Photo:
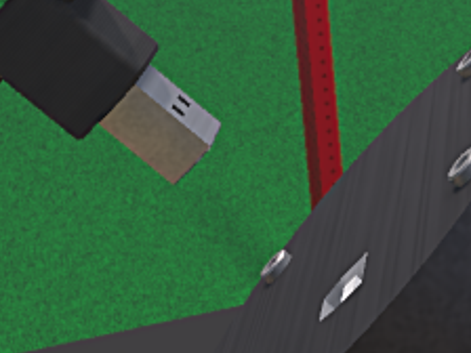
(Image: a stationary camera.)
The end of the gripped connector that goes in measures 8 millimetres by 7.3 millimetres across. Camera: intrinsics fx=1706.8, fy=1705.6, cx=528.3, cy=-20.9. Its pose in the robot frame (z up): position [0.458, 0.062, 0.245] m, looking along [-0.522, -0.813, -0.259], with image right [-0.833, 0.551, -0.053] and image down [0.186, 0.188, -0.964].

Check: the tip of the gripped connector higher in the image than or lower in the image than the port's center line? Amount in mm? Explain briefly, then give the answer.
Tip at (197, 156), port at (343, 288)
Gap along the axis ≈ 24.2 mm
Pushed straight in, it lands at (347, 279)
Its miss has a component of 9.6 px toward the top of the picture
Scale that way ≈ 8.2 px/mm
Offset = 9.6 / 8.2 = 1.2 mm
=> higher, 1.2 mm
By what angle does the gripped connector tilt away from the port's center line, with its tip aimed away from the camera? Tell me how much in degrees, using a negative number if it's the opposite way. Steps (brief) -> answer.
If it were straight, the gripped connector would be seen about 84° from end-on
It's seen about 84° from end-on
Its tail end leans 84 - 84 = 0°
=> 0
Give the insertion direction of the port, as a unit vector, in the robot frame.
[-0.59, 0.38, -0.72]
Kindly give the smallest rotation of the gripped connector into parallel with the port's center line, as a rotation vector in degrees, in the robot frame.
[0, 0, 0]
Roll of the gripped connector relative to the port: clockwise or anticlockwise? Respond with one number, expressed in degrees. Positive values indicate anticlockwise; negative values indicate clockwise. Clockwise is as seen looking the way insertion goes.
0
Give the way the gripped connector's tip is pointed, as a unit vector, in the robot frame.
[-0.59, 0.38, -0.72]
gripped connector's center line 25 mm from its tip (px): (36, 23)
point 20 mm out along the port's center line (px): (219, 186)
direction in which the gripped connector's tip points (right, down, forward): [0.73, 0.65, 0.19]
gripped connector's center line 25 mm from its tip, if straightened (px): (36, 23)
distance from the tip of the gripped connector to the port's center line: 1.8 mm
